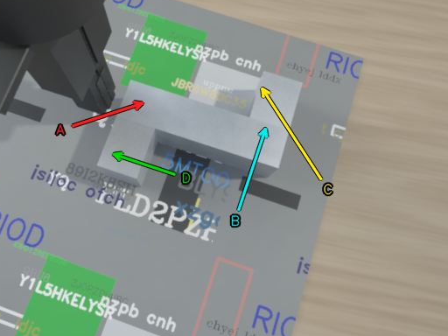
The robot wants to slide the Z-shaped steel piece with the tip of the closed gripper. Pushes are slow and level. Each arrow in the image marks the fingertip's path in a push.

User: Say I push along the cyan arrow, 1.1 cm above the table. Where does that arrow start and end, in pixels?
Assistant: From [238, 209] to [265, 128]

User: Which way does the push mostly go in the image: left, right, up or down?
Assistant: up

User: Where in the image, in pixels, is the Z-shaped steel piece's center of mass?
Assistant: [201, 130]

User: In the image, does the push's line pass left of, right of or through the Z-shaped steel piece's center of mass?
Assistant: Right of it

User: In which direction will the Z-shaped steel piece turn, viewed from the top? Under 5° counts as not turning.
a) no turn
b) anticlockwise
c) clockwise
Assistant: b
